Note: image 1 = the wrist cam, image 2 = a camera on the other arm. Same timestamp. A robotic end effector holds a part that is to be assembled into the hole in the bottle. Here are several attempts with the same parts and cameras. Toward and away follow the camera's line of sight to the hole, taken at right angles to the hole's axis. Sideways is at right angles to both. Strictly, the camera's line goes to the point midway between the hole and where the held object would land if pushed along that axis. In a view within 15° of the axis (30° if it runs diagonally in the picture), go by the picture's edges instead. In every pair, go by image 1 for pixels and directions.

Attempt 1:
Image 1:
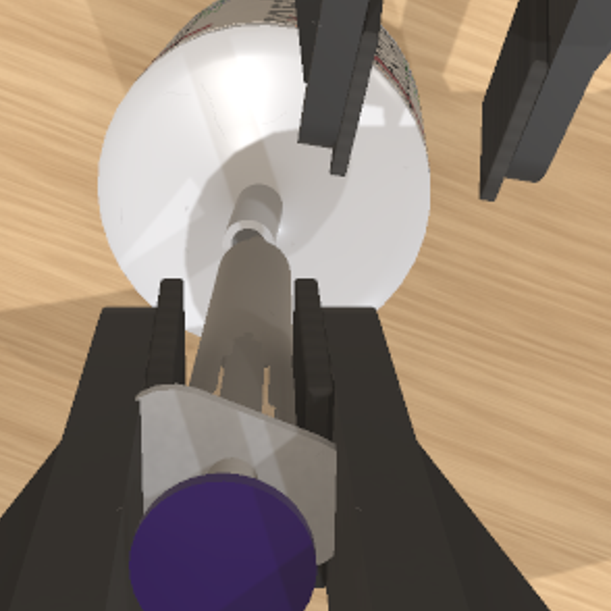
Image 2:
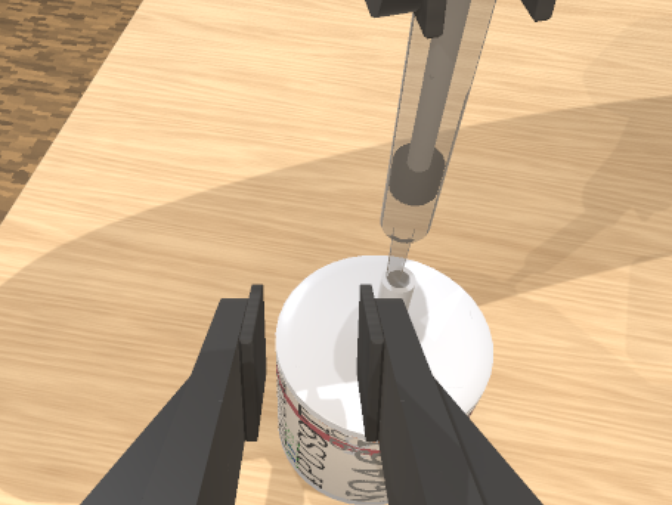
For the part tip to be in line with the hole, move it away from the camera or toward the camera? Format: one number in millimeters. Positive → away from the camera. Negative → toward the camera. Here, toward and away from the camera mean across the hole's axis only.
0.5
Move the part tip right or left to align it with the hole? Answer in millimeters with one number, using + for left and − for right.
1.4
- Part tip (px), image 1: (257, 247)
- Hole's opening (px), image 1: (248, 244)
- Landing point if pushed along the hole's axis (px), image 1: (258, 244)

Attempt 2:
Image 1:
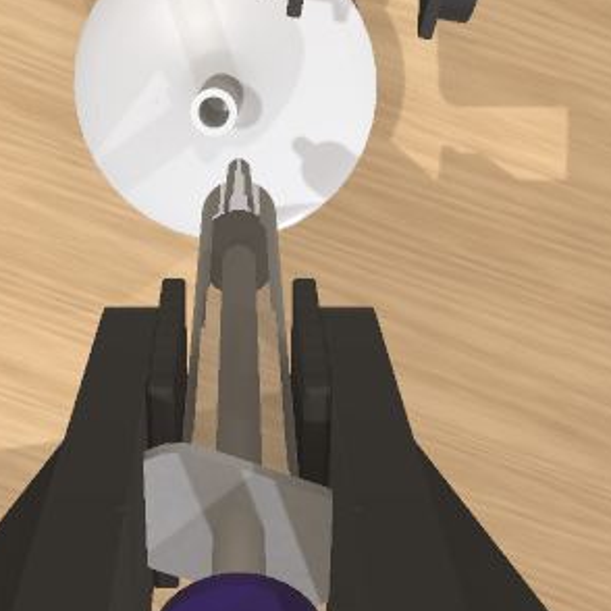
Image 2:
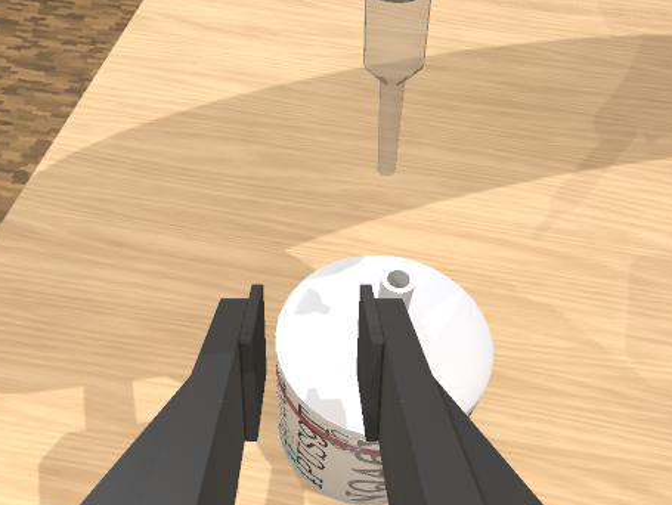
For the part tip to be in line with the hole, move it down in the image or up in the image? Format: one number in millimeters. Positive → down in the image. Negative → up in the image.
-3.9
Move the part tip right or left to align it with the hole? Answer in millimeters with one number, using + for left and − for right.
6.2
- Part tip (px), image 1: (238, 169)
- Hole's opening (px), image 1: (213, 112)
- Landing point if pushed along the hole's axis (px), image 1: (249, 135)

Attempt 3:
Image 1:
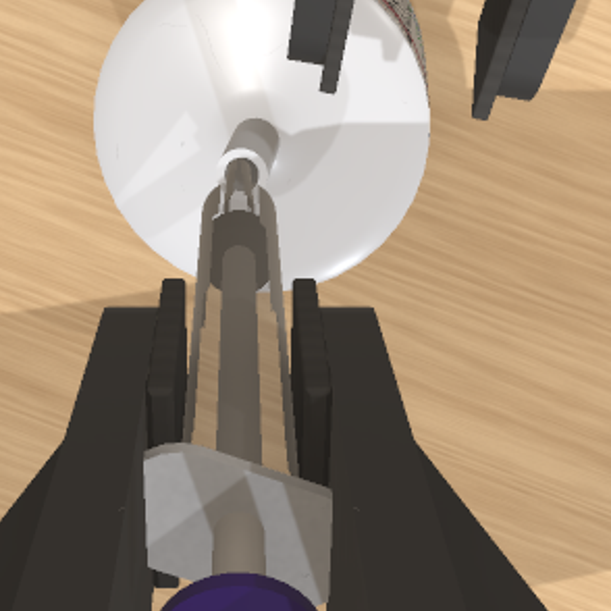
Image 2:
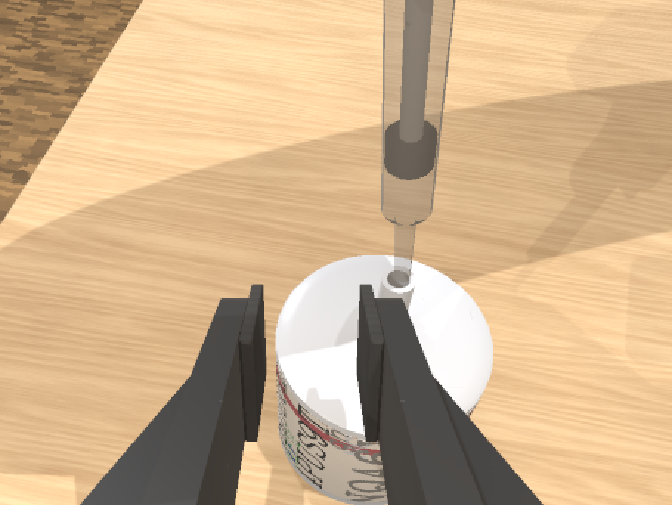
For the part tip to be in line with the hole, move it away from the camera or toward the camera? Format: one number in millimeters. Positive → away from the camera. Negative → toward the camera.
1.5
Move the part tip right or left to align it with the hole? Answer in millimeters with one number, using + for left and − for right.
-0.7
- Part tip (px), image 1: (238, 169)
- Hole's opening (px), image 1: (241, 174)
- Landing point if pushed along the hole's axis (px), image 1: (241, 164)

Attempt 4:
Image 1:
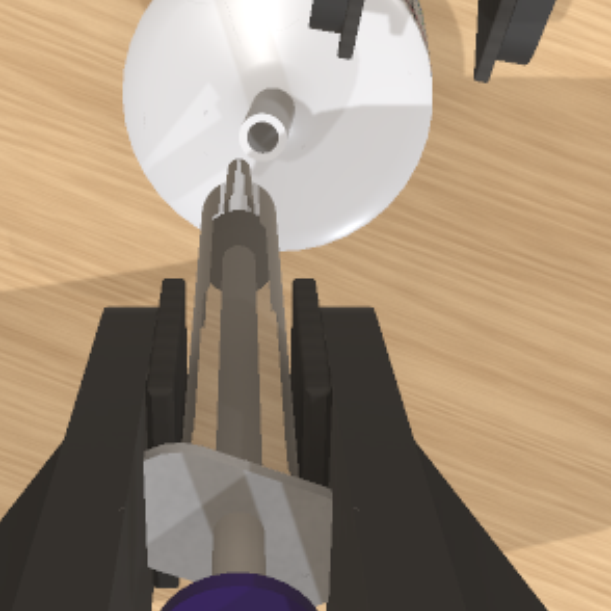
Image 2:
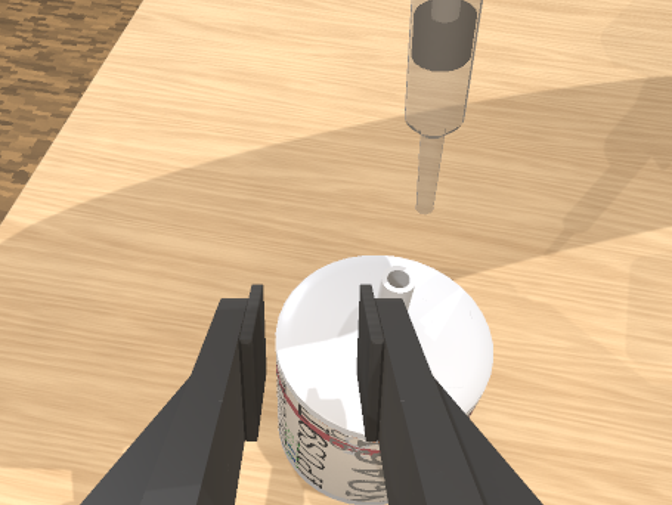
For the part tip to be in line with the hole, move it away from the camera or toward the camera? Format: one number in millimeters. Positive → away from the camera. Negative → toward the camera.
0.5
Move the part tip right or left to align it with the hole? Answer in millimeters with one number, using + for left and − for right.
-1.6
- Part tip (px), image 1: (238, 169)
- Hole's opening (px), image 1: (262, 137)
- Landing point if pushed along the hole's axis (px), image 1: (254, 131)

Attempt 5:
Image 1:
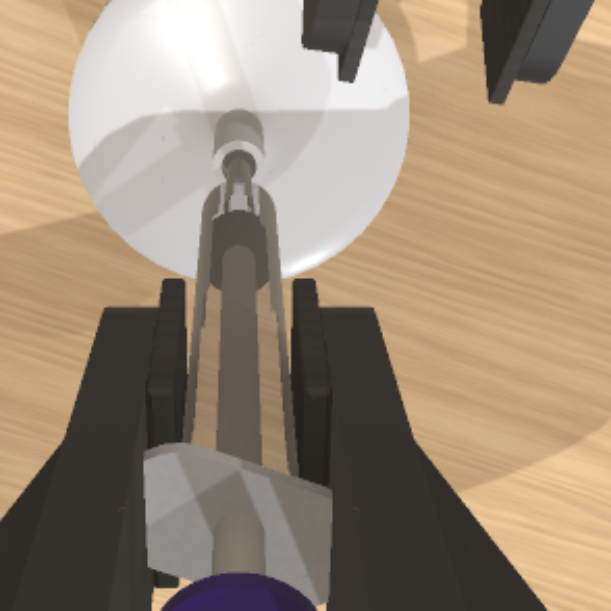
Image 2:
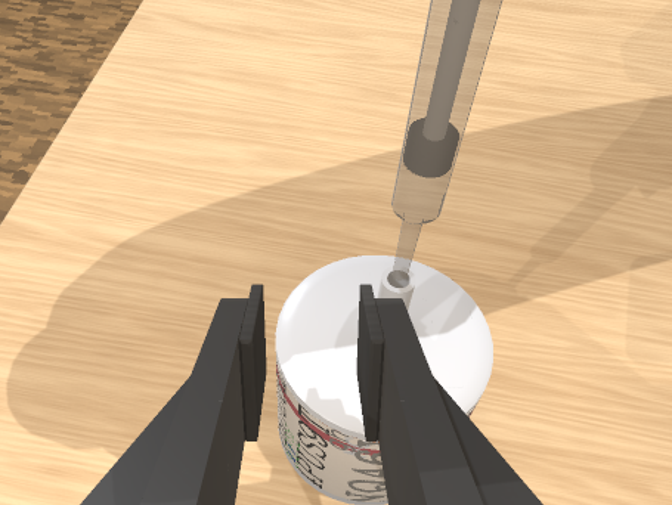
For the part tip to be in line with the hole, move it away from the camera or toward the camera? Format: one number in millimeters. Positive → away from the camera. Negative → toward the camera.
0.0
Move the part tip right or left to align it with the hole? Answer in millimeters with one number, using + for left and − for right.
0.0
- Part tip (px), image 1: (238, 169)
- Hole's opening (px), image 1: (238, 166)
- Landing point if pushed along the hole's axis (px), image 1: (238, 166)
